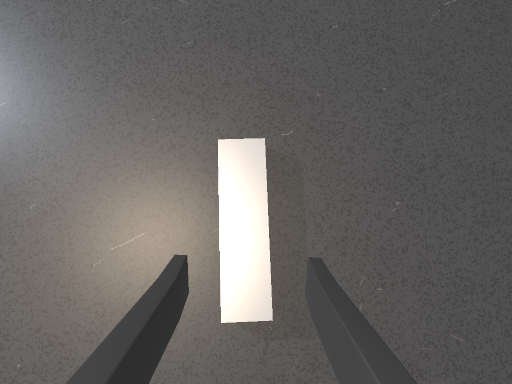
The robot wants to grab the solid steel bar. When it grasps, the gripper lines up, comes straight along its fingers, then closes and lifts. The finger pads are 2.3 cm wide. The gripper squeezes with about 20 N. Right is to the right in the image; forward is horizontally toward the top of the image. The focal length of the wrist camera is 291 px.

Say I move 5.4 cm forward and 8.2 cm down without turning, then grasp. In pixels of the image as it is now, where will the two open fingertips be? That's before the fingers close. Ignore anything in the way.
[210, 193] and [284, 194]

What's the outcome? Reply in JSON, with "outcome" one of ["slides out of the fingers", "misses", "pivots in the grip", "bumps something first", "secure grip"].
{"outcome": "secure grip"}

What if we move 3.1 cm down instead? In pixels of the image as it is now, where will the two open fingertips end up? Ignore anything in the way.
[198, 268] and [296, 269]

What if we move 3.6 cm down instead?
[199, 267] and [295, 268]

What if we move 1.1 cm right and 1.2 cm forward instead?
[211, 250] and [327, 252]

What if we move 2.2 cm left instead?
[144, 274] and [263, 276]
